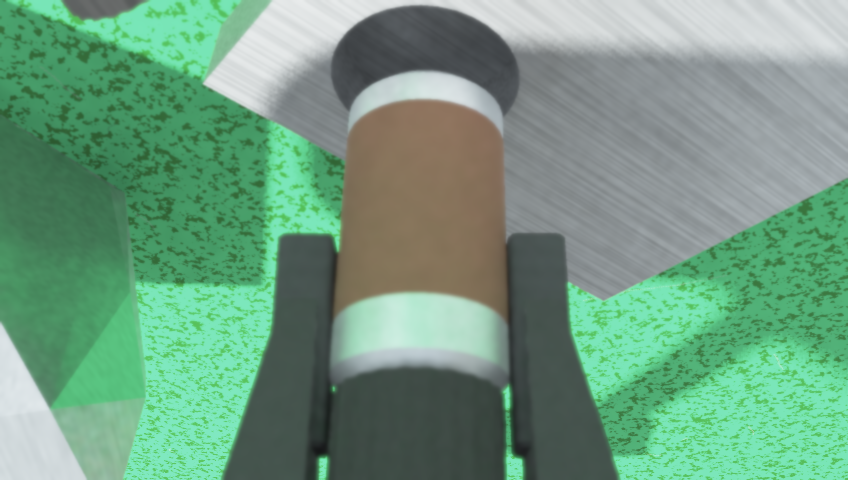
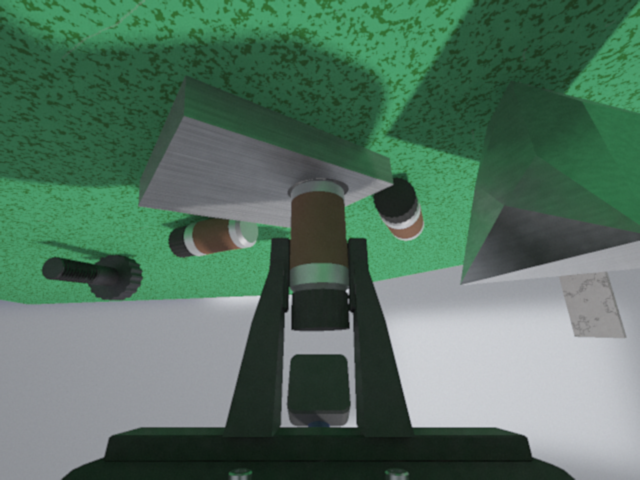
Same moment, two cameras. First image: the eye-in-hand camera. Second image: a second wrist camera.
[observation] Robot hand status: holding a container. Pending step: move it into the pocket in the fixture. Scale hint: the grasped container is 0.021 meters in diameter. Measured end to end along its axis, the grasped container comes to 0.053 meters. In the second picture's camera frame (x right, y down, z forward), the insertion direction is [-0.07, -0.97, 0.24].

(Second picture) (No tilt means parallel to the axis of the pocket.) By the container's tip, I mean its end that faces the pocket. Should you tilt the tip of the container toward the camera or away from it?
toward

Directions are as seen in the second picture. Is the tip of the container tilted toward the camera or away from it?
away

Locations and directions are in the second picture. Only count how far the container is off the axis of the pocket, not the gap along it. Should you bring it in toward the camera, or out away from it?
Out away from it

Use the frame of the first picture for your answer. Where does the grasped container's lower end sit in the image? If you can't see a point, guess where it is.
(426, 110)

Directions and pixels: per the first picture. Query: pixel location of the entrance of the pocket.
(424, 80)

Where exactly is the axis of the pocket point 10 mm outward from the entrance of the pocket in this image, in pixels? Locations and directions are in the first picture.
(419, 135)

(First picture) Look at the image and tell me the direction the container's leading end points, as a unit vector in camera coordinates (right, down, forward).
[0.02, -0.87, 0.49]

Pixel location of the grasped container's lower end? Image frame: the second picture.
(317, 190)

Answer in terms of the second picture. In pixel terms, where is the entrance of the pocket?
(318, 191)

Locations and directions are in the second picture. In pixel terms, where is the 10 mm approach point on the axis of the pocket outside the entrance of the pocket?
(319, 214)

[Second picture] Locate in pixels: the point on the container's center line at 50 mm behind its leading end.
(320, 319)

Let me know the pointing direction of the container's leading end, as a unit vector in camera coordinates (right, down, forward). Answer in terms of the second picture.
[-0.02, -0.94, 0.34]

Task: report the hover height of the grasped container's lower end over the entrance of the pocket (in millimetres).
1.2 mm

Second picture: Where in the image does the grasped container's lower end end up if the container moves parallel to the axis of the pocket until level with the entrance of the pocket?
(317, 187)

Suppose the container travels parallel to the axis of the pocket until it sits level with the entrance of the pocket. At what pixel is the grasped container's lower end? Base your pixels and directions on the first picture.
(426, 104)
